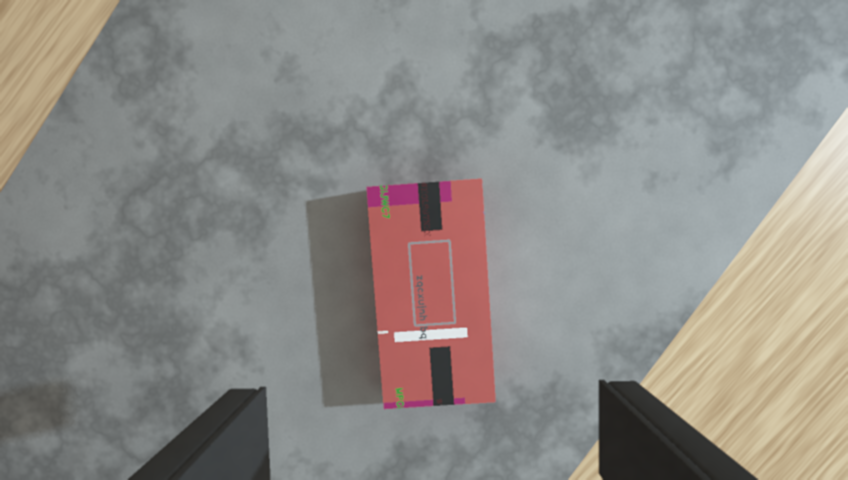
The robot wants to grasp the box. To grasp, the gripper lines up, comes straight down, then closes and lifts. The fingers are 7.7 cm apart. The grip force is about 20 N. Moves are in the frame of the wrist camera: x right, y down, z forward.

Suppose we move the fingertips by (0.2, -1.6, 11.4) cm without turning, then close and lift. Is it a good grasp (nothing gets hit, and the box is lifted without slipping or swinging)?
Yes.

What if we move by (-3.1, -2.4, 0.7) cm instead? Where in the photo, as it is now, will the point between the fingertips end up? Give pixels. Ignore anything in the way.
(306, 322)

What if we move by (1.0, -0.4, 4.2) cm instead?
(459, 359)

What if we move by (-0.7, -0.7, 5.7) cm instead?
(410, 339)
